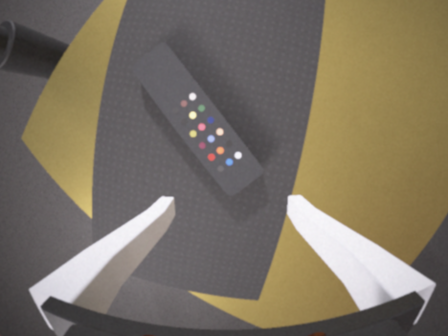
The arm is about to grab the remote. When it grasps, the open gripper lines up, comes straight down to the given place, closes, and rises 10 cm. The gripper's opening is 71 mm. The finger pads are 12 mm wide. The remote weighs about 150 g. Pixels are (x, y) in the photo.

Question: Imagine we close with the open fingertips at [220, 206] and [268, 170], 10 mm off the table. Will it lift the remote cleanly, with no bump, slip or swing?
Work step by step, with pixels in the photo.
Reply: Way in: clear.
The fingers overlap it by 10 mm from their tips.
They only catch its edge, so the first finger pushes it aside.
Answer: No
